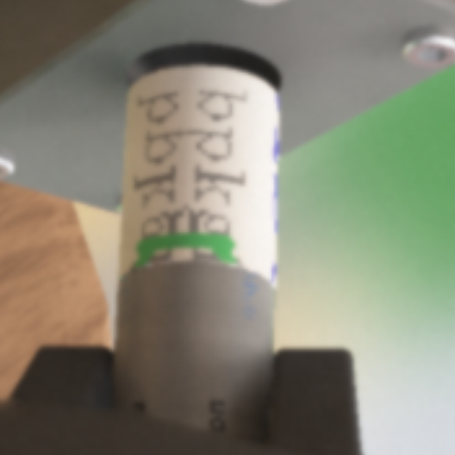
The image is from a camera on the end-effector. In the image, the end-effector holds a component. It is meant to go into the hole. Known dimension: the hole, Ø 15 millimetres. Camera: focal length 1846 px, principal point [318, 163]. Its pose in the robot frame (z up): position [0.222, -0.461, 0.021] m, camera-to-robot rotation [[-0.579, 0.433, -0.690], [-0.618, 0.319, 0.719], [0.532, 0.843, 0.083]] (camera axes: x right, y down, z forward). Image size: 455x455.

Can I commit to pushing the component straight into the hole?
Yes. It's lined up and straight, so push it straight in.
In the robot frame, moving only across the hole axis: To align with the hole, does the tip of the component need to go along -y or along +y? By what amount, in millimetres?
+y, 0.1 mm
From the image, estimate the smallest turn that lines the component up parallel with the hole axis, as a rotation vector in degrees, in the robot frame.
[0, 0, 0]
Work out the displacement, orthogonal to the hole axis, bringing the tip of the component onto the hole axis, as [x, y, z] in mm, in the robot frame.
[-0.1, 0.1, 0.1]
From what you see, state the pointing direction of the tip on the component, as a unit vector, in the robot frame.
[-0.68, 0.00, -0.73]
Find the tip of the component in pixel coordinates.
[203, 96]
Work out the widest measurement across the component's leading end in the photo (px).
150 px
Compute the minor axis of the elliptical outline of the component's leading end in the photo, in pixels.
66 px
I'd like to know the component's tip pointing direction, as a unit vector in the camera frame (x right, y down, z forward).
[0.01, -0.91, 0.41]
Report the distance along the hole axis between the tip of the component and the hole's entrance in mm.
1.9 mm
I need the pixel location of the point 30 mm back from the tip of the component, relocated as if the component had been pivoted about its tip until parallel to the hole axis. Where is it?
[192, 401]
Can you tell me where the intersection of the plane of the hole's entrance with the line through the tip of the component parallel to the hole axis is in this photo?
[203, 79]
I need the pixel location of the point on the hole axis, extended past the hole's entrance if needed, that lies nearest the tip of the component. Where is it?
[203, 97]
